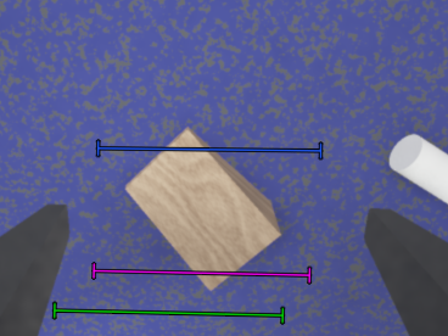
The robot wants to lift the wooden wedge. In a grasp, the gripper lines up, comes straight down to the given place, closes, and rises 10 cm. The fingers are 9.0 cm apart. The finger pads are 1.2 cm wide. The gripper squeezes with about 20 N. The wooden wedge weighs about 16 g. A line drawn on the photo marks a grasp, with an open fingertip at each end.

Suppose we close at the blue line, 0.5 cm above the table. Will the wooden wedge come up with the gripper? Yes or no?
No
